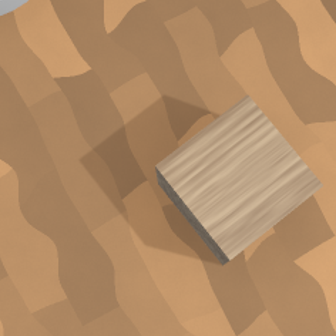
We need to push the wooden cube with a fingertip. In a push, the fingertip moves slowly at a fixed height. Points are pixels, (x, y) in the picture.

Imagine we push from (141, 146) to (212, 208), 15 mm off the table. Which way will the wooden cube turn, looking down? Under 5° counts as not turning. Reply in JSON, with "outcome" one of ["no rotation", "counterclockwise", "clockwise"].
{"outcome": "counterclockwise"}
